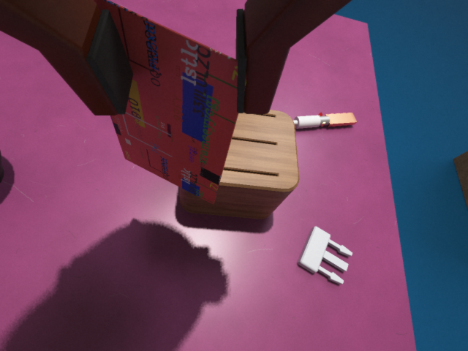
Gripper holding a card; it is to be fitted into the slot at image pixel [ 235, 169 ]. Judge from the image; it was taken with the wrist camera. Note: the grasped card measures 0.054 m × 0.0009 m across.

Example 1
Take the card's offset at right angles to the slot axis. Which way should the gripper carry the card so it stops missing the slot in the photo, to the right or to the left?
It should carry it to the right.

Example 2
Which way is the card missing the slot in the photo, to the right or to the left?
It's missing it to the left.

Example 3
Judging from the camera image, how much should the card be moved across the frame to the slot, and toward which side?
35.9 mm toward the right

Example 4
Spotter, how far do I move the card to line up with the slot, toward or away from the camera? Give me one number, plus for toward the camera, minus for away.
-17.9 mm

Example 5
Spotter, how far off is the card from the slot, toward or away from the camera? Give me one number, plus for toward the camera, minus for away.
+17.9 mm

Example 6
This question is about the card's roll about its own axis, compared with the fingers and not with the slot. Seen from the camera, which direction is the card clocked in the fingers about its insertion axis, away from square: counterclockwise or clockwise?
clockwise

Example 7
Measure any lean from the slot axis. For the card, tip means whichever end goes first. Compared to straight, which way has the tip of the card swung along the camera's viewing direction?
Toward the camera

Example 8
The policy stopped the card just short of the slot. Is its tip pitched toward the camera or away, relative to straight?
Its tip is pitched toward the camera.

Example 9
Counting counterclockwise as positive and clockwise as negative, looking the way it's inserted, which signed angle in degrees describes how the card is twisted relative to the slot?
-24°

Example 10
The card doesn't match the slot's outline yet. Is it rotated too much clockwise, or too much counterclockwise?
It's rotated too much clockwise.
